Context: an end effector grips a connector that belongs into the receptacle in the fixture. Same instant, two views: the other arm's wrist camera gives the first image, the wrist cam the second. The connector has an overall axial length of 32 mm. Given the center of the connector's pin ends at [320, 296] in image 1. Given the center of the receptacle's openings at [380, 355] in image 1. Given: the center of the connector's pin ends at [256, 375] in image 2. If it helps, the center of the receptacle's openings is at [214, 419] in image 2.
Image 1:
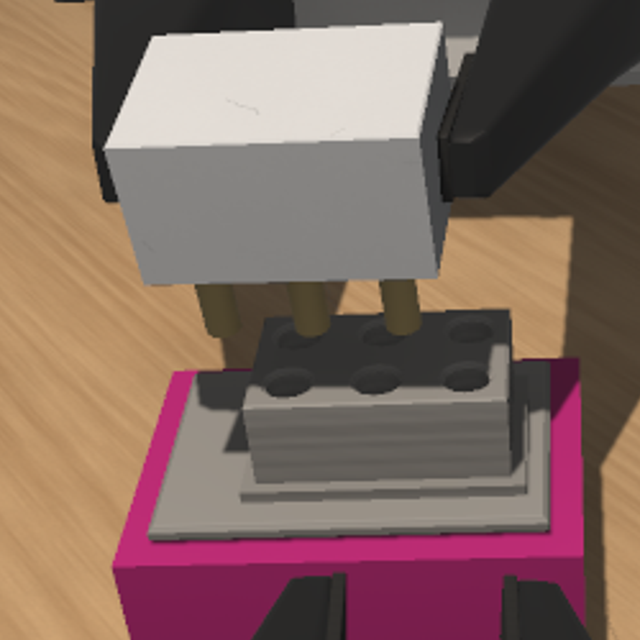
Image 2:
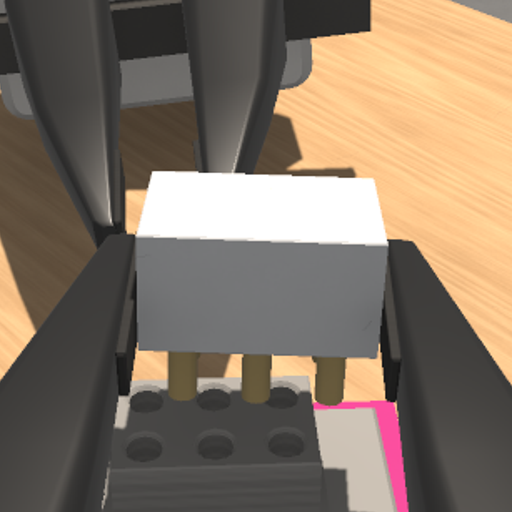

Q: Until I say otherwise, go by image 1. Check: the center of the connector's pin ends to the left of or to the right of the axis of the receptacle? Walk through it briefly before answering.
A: Lower end at [320, 296], receptacle at [380, 355]
Gap along the axis ≈ 9.5 mm
Pushed straight in, it lands at [328, 357]
Its miss has a component of 51.8 px to the left
Scale that way ≈ 7.34 px/mm
Offset = 51.8 / 7.34 = 7.1 mm
So: left
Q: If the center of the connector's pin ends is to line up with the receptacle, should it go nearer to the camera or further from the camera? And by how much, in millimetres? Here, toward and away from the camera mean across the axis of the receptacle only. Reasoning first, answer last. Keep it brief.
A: Image 1: lower end at [320, 296], receptacle at [380, 355]
Image 2: lower end at [256, 375], receptacle at [214, 419]
Let g be the gap along the axis, d the offset away from image 1's camera, and s the offset to the right in image 1
s ≈ -7.1 mm
In image 1 it looks 8.5 mm out along the axis: 0.85 g + 0.53 d + 0.01 s = 8.5
In image 2 it looks 7.3 mm out along the axis: 0.74 g - 0.66 d - 0.11 s = 7.3
Solving: g = 9.6 mm, d = 0.8 mm
So: nearer, 0.8 mm
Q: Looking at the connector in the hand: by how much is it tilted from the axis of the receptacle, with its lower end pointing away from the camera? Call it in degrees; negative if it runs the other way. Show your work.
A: Lower end at [320, 296]
30 mm back along its center line: [280, 95]
If it were straight, that would be at [291, 79]
The difference has a component of 12.2 px nearer to the camera
At about 3.38 px/mm, that's 12.2 / 3.38 = 3.6 mm
Its top leans asin(3.6 / 30) = 7° that way, so its lower end points further from the camera
So: 7
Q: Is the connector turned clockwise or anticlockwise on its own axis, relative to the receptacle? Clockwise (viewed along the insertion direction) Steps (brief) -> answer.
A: Across its lower end, its midline runs from [221, 298] to [421, 294]
Matched to the receptacle, that would run from [219, 303] to [422, 290]
So it's rolled about 4° clockwise
So: clockwise
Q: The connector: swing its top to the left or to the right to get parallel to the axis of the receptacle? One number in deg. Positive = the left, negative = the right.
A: -3
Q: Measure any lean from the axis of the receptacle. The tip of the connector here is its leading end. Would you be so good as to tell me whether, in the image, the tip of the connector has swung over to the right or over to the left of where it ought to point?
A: It has swung 3° over to the right.
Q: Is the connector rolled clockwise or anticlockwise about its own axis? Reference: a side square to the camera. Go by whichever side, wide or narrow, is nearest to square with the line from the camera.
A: clockwise
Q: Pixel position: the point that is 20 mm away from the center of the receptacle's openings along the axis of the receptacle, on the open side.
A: [365, 222]
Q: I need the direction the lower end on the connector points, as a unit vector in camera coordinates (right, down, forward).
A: [0.11, 0.67, 0.73]
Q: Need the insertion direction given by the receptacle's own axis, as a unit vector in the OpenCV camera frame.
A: [0.08, 0.76, 0.65]
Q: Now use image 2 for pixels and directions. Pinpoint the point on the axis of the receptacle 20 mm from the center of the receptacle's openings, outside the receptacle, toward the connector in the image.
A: [213, 328]
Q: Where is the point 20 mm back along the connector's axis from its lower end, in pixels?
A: [260, 270]
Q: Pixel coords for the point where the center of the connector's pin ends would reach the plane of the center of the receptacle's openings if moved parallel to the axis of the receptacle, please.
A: [255, 417]
